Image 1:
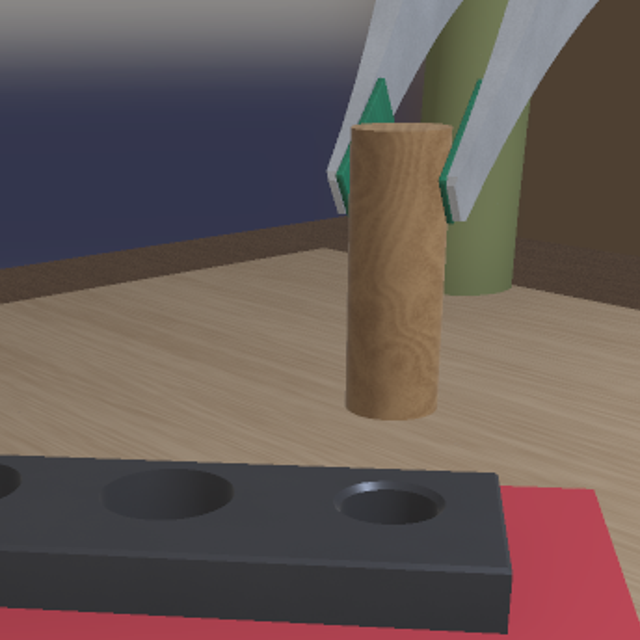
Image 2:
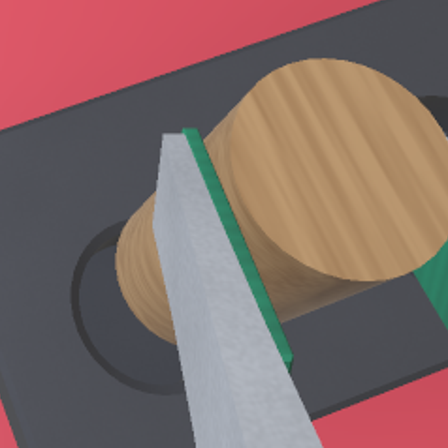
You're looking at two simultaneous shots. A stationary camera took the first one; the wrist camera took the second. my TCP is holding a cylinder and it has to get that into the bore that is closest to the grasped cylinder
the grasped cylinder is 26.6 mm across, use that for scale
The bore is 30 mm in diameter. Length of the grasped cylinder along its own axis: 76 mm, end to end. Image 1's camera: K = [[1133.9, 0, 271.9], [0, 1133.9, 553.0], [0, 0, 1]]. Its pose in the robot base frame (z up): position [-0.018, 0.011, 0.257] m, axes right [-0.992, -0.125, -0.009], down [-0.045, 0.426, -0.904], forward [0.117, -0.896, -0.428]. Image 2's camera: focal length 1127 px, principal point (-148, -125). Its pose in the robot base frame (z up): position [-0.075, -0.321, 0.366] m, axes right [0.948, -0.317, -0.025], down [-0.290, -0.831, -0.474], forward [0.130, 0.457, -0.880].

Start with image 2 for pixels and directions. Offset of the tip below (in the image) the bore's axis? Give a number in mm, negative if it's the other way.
-1.7
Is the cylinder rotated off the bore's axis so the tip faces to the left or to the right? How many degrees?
0°
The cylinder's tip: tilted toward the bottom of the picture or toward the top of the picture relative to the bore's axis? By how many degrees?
0°
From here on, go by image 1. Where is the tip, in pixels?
(391, 405)
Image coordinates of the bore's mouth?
(389, 502)
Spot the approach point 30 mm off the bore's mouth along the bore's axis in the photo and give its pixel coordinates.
(392, 407)
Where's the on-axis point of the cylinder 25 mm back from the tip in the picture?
(394, 320)
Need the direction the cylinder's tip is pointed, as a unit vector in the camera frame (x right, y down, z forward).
[0.01, 0.90, 0.43]
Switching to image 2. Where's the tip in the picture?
(190, 269)
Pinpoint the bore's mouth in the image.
(155, 303)
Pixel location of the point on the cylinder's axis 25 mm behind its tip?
(228, 243)
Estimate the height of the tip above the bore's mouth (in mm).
30.9
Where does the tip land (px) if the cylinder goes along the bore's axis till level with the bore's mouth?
(154, 294)
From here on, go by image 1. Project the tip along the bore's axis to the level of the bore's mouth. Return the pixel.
(387, 503)
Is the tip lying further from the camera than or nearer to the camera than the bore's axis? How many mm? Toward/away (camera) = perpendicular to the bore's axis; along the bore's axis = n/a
1.6 mm nearer
